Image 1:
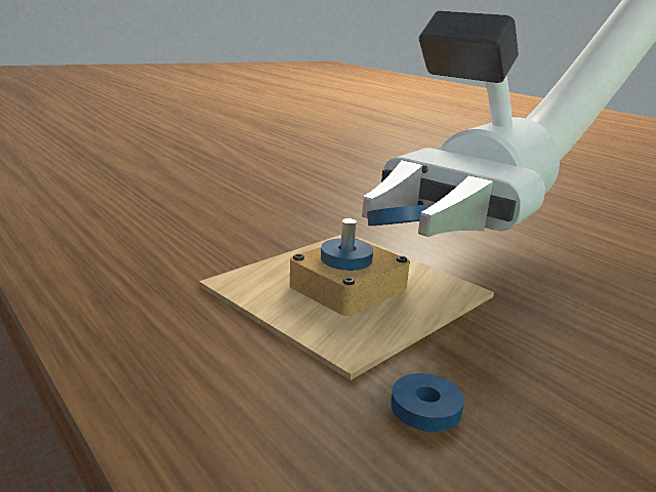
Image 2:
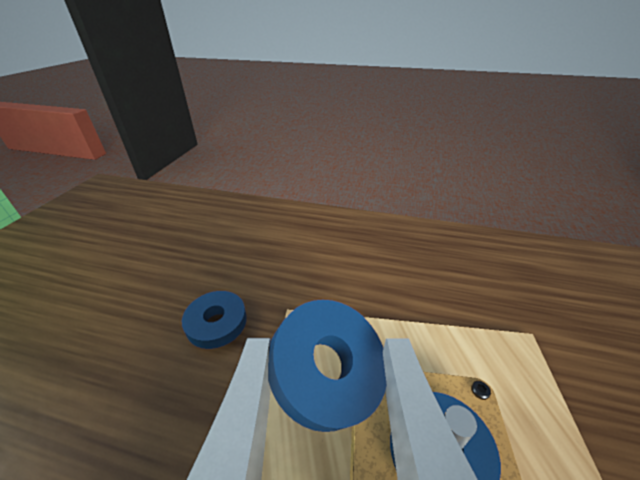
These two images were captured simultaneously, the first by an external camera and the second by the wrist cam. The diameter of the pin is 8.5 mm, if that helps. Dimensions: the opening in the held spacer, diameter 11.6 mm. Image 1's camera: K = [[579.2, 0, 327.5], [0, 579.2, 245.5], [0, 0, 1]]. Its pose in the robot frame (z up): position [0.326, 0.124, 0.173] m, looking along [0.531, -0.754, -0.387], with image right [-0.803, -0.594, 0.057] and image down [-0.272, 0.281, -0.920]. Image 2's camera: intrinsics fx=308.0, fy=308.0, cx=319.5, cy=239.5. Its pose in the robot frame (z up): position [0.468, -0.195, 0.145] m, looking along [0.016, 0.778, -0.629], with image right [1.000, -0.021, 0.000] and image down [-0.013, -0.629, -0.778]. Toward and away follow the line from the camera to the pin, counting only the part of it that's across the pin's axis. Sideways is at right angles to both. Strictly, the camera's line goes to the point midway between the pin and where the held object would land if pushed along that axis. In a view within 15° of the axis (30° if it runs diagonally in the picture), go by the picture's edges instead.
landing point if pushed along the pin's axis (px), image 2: x=322, y=385
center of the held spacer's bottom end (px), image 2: x=322, y=364
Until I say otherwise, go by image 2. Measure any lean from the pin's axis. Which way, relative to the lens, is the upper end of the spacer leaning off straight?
Toward the lens
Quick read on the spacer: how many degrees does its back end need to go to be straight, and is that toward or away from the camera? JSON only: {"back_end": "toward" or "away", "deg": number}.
{"back_end": "away", "deg": 2}
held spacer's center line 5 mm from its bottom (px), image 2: x=329, y=359
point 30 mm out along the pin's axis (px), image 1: x=352, y=174
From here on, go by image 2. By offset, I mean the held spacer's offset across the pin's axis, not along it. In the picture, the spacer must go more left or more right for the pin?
More right
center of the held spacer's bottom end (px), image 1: x=397, y=222
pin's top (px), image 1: x=349, y=221
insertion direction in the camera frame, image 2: [0.00, 0.78, 0.63]
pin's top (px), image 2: x=461, y=420
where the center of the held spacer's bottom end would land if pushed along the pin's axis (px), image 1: x=395, y=243
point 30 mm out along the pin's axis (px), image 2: x=499, y=366
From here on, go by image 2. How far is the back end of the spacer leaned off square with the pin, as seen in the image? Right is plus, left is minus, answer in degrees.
25°
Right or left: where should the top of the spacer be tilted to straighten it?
left
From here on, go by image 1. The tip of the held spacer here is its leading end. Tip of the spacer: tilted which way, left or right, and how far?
11° to the right
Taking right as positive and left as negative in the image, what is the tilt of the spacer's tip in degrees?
11°
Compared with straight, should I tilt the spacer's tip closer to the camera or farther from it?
Farther from the camera.
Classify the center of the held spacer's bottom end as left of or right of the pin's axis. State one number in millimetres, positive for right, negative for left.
28.4
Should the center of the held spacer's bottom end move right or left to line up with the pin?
left
